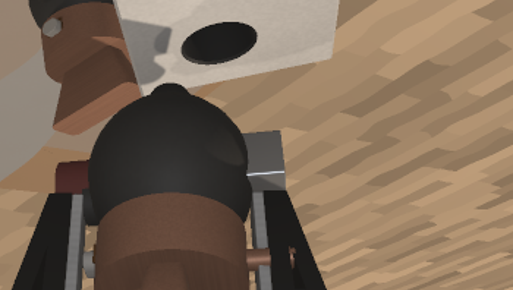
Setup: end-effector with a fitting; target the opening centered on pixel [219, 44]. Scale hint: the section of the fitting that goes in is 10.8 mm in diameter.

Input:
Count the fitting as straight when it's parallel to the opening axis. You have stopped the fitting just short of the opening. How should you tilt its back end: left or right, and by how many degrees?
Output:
Right, 7.2°
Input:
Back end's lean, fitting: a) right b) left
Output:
b
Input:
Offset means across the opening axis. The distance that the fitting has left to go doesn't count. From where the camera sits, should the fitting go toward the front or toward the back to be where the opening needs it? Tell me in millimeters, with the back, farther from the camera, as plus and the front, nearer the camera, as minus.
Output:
-7.0 mm
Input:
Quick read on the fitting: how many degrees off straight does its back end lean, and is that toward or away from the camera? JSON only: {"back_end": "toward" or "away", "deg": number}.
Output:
{"back_end": "toward", "deg": 15.4}
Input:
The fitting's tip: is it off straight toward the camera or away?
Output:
Away, by 15.4°.
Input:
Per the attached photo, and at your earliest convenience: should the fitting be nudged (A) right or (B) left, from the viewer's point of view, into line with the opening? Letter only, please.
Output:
A
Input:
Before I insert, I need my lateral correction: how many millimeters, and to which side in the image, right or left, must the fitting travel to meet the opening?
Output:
10.1 mm, right
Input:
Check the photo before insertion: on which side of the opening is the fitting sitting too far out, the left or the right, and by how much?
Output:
The left, 10.1 mm
